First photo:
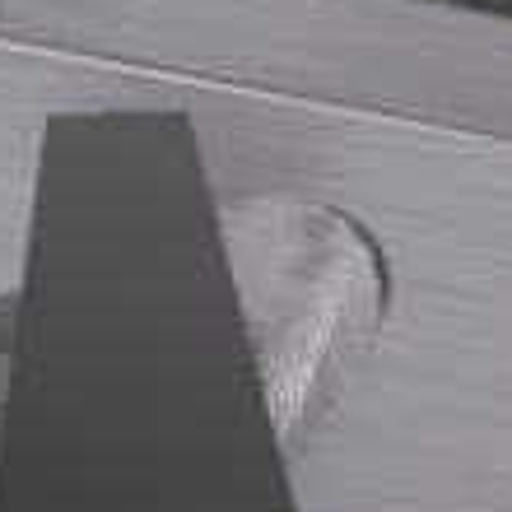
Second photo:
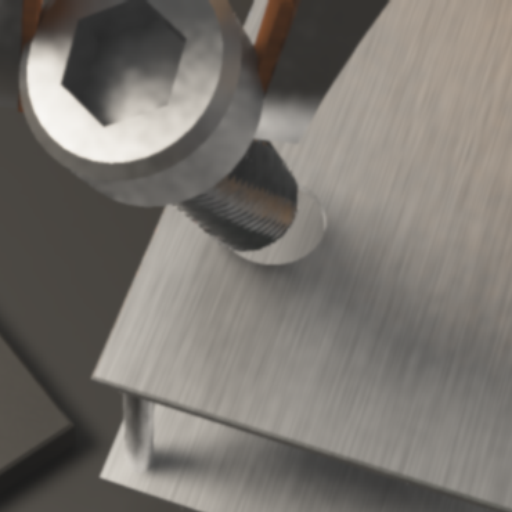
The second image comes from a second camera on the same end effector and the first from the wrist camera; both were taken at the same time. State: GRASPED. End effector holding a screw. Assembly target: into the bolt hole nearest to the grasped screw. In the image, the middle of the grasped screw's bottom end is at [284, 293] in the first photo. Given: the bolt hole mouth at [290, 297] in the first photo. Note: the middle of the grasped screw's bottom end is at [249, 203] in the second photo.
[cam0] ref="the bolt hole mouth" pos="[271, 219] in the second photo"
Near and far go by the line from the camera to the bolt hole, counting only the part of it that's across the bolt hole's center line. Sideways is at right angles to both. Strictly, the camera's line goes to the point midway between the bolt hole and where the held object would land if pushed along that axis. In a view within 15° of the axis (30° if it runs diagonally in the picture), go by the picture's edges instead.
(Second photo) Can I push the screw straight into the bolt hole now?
Not yet. Tilt the screw's tail end 12.4° to the right and 24.4° further from the camera, pivoting on its tip. Move the screw 4 mm to the right and 2 mm further from the camera. Then push it straight in.
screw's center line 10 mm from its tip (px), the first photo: [255, 324]
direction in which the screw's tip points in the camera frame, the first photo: [0.26, 0.04, 0.96]
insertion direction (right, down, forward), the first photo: [-0.14, -0.20, 0.97]
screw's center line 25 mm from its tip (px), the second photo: [212, 162]
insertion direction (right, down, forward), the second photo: [0.08, 0.45, 0.89]
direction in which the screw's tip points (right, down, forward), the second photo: [0.35, 0.07, 0.93]
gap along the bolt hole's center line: 6 mm
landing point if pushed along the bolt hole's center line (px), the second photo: [246, 226]
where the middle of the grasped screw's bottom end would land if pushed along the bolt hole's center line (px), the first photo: [270, 256]

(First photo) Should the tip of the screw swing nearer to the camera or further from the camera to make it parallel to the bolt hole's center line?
nearer

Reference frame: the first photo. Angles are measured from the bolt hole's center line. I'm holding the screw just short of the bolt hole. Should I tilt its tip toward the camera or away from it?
Toward the camera.

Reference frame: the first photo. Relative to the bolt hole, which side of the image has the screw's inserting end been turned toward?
Right

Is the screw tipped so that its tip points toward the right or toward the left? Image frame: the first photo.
Its tip points toward the right.
